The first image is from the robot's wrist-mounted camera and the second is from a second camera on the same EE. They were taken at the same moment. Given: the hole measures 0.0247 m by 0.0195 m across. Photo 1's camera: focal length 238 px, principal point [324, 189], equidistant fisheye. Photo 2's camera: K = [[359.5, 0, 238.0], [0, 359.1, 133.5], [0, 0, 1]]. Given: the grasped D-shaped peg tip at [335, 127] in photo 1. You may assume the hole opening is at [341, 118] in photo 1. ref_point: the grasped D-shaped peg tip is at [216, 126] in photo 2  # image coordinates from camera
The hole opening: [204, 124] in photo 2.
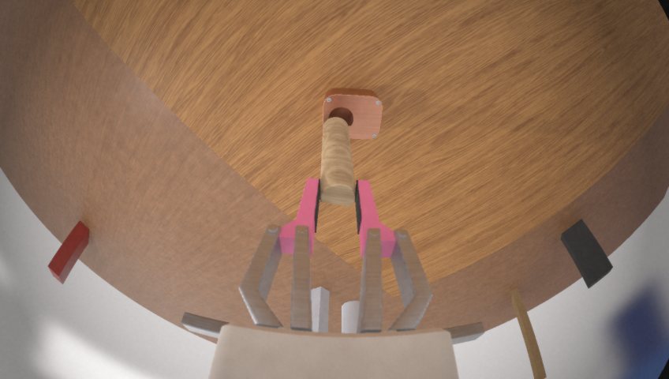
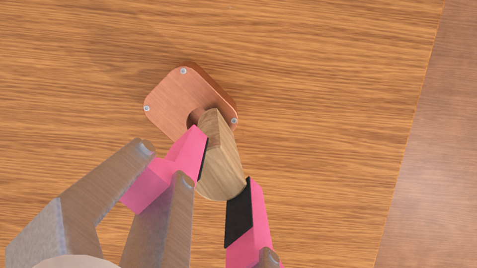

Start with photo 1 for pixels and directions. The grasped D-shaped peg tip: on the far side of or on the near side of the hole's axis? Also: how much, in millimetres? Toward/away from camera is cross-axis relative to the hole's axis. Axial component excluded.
far side, 6.3 mm
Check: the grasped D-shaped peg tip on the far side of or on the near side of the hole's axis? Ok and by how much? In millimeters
far side, 6.3 mm
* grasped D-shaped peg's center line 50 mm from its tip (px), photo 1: [336, 158]
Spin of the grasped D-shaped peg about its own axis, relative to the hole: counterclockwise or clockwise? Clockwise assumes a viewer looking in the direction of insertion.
clockwise
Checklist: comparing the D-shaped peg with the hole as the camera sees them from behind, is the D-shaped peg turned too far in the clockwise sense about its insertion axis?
Yes
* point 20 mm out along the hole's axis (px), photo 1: [341, 126]
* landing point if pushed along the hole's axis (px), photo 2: [216, 122]
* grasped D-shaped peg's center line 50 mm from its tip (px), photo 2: [217, 146]
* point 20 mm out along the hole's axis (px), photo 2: [202, 133]
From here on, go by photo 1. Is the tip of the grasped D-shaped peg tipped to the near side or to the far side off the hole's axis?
near side
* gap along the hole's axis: 7.7 mm
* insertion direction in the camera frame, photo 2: [-0.02, -0.32, 0.95]
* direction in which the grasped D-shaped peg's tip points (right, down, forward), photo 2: [-0.08, -0.23, 0.97]
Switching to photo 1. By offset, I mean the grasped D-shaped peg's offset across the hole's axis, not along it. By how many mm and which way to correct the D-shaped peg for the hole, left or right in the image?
5.5 mm right
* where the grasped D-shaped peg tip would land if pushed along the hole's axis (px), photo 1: [335, 124]
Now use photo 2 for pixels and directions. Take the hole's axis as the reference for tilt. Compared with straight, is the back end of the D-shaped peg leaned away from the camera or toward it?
Toward the camera
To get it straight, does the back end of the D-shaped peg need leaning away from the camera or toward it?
Away from the camera
